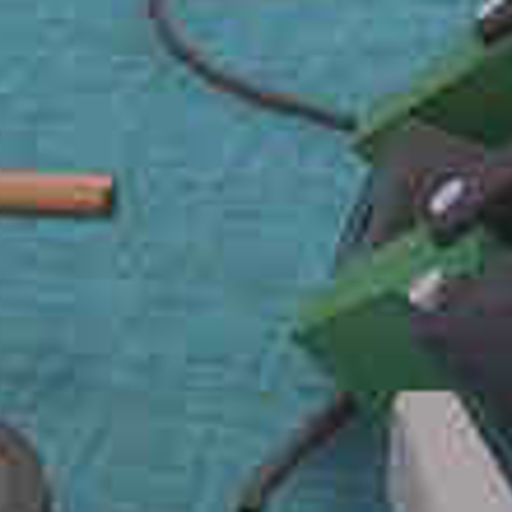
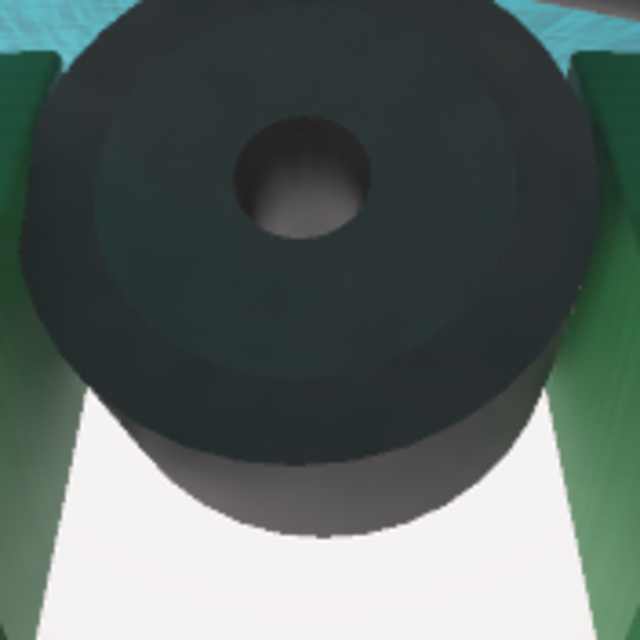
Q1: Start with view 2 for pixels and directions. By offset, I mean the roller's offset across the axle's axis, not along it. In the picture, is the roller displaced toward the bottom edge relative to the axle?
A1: Yes
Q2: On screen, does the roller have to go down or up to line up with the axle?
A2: Up
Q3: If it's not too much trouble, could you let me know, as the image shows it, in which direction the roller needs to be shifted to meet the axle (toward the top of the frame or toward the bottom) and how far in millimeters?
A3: Toward the top of the frame, 4.0 mm
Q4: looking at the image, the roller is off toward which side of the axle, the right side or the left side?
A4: the right side
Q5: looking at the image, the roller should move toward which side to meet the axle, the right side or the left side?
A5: the left side
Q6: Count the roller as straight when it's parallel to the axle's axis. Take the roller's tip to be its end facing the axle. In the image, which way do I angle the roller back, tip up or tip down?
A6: Tip up
